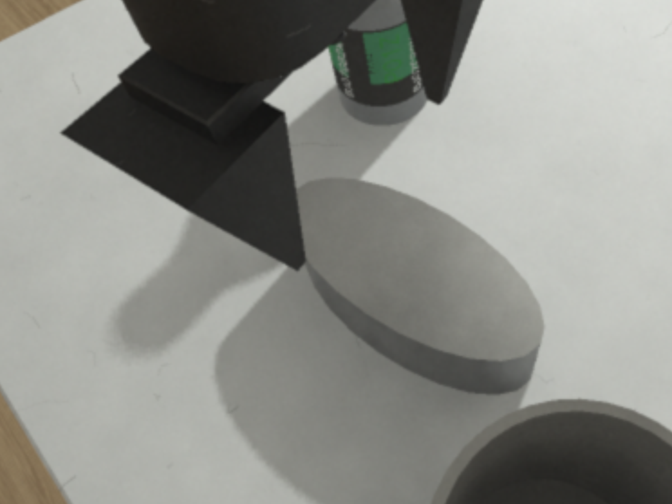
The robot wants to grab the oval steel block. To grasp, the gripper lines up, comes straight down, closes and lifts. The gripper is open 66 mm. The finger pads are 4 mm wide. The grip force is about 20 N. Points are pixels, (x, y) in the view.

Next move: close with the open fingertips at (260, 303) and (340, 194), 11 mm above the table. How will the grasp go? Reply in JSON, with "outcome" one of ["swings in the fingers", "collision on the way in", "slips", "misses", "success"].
{"outcome": "slips"}
